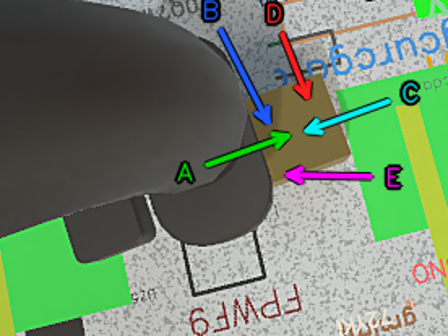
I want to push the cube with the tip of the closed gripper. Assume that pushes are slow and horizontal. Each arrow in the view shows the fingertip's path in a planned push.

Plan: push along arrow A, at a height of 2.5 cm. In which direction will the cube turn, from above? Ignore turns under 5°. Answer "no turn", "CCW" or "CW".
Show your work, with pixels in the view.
The push goes from [207, 164] to [287, 135].
In the view, it goes mostly right.
The center of mass is at [294, 132].
The push's line passes through the center of mass.
Pushing right, through the center of mass, slides it with almost no turn.
Answer: no turn
